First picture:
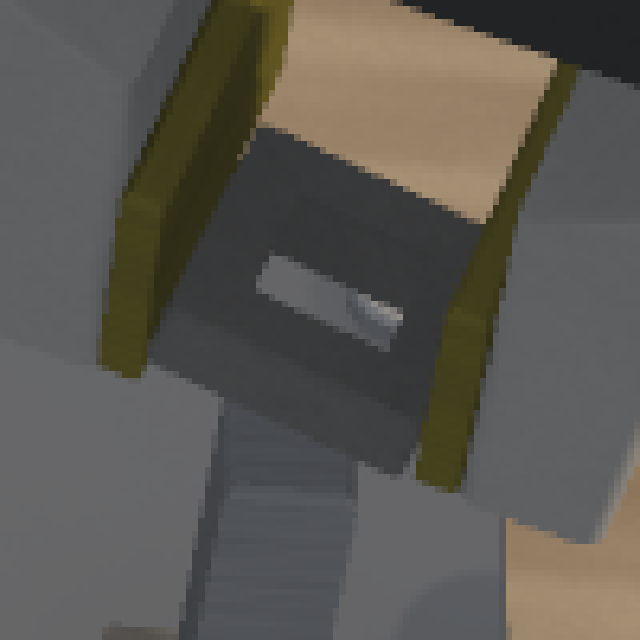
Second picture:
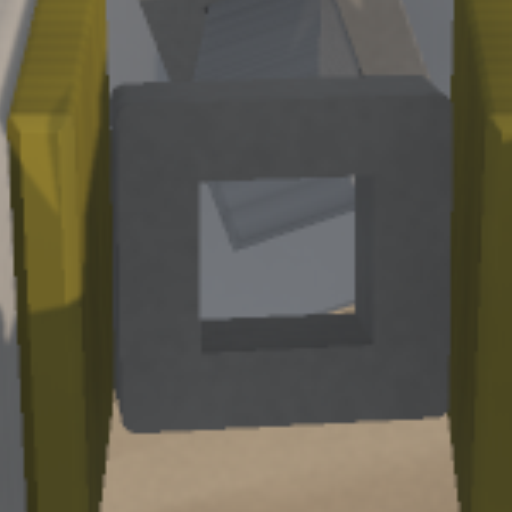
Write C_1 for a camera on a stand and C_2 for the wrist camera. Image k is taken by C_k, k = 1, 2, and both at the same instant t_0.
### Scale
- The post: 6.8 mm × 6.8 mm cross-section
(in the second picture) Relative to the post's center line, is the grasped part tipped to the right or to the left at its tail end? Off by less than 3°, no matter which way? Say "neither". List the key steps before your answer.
Leading end at [272, 235]
10 mm back along its center line: [307, 302]
If it were straight, that would be at [266, 319]
The difference has a component of 39.9 px to the right
At about 25.83 px/mm, that's 39.9 / 25.83 = 1.5 mm
Its tail end leans asin(1.5 / 10) = 9° that way, so its leading end points to the left
Answer: Right

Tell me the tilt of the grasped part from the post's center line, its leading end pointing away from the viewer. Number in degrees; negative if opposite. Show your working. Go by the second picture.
Leading end at [272, 235]
10 mm back along its center line: [307, 302]
If it were straight, that would be at [266, 319]
The difference has a component of 18.3 px toward the viewer
At about 24.39 px/mm, that's 18.3 / 24.39 = 0.8 mm
Its tail end leans asin(0.8 / 10) = 5° that way, so its leading end points away from the viewer
Answer: 5

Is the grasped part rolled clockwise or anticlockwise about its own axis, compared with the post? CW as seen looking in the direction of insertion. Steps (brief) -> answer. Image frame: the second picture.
Across its leading end, its midline runs from [111, 241] to [430, 228]
Matched to the post, that would run from [121, 295] to [421, 176]
So it's rolled about 20° clockwise
Answer: Clockwise
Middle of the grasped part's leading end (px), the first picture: [315, 331]
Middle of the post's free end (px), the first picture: [291, 445]
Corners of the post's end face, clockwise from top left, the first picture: [237, 400], [345, 407], [346, 491], [237, 484]
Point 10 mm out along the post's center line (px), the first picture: [318, 314]
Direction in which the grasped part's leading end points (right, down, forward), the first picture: [-0.19, 0.54, 0.82]
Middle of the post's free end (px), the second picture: [275, 168]
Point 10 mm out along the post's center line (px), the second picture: [270, 239]
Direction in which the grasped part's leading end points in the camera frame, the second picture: [-0.14, -0.15, 0.98]
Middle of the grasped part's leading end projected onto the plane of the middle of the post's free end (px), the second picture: [276, 172]
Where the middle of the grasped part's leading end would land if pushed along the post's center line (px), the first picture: [291, 448]

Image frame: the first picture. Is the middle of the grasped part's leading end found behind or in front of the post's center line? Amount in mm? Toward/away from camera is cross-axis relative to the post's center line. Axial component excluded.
In front, 0.2 mm

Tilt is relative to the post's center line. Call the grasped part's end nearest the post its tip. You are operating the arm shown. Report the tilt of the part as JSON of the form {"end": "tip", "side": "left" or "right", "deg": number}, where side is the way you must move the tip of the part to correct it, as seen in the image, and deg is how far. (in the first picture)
{"end": "tip", "side": "right", "deg": 10}

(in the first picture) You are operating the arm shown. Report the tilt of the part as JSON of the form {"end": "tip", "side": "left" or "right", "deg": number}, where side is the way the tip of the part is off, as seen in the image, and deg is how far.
{"end": "tip", "side": "left", "deg": 10}
